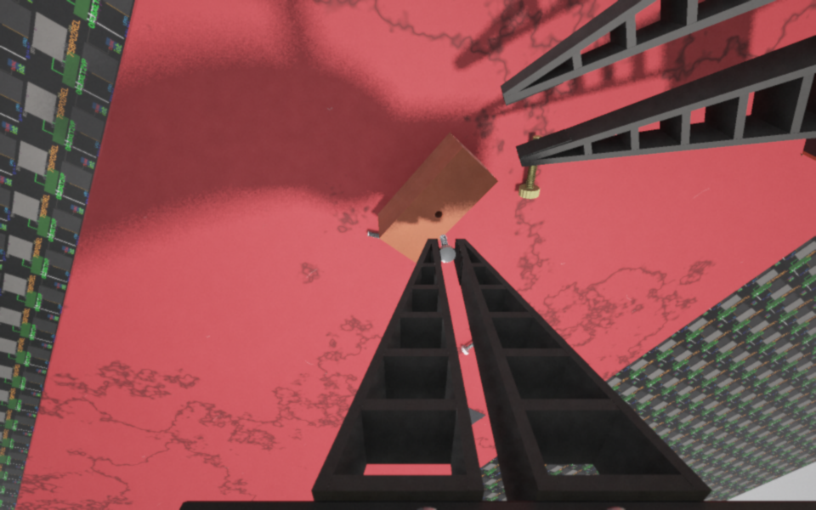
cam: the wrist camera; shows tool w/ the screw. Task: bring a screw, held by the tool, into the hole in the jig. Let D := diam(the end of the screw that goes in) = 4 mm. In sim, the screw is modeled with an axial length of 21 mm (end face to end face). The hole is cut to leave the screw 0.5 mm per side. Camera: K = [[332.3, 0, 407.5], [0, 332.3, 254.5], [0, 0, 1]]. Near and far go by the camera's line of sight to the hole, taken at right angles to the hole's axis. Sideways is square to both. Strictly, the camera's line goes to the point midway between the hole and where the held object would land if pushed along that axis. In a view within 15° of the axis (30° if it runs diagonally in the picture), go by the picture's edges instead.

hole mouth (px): [438, 214]
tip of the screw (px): [443, 237]
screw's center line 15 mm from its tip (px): [445, 249]
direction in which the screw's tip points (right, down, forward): [0.00, -0.49, 0.87]
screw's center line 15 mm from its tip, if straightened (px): [448, 251]
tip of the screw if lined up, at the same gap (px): [446, 233]
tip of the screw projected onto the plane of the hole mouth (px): [436, 218]
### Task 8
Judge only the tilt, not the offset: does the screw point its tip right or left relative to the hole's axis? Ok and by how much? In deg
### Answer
4° right
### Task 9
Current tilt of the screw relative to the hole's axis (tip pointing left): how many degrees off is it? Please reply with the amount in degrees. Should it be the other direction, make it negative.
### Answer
-4
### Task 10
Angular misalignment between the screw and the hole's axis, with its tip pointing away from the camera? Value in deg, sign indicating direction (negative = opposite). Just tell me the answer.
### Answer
6
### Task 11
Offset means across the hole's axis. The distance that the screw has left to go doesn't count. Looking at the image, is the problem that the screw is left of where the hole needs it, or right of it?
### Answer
It's left of it.
